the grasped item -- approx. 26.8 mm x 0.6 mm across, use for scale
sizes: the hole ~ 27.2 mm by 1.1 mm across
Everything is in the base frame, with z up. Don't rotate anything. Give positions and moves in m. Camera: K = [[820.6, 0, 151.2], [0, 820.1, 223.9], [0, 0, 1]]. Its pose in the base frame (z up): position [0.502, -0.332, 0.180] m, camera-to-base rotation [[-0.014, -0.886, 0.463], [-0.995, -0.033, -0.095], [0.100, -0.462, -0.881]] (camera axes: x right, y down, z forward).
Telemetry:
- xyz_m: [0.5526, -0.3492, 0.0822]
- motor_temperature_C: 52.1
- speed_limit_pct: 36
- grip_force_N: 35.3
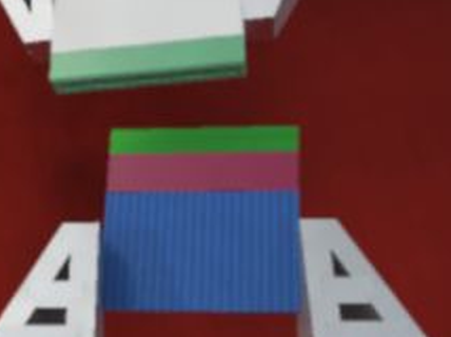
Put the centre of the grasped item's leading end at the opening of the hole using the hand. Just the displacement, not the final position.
[0.0122, 0.0074, -0.0049]

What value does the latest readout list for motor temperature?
52.1 C
